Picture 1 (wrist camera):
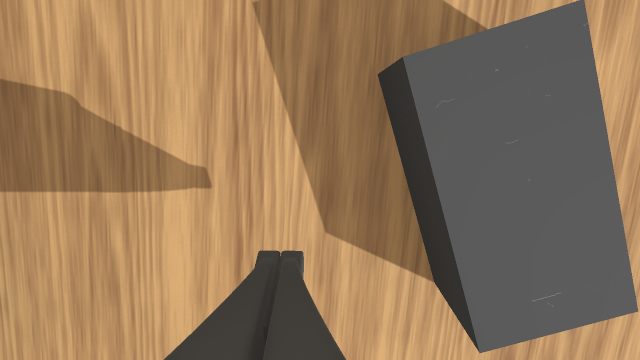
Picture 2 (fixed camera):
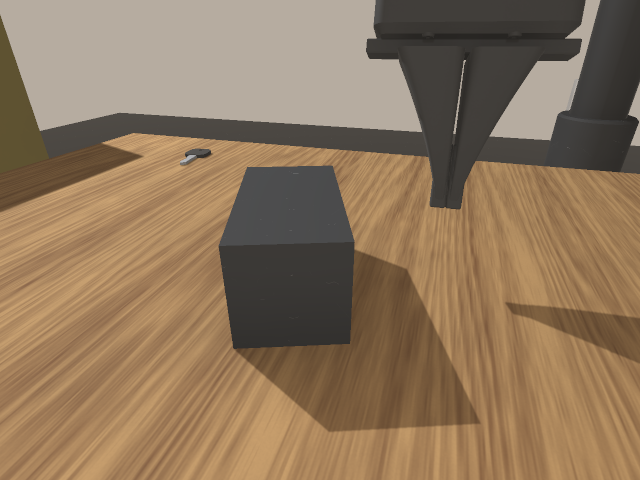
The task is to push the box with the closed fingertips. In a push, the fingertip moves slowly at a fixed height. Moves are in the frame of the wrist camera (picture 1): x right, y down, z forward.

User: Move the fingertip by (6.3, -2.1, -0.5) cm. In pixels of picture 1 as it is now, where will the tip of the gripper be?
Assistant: (484, 194)

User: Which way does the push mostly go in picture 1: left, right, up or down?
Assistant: right

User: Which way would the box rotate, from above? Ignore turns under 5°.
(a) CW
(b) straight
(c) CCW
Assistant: b

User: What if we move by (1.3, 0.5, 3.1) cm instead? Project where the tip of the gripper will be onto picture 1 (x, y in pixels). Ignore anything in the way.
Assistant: (321, 255)

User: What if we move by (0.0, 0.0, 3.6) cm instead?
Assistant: (290, 241)

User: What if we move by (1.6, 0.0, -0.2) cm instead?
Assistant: (332, 261)
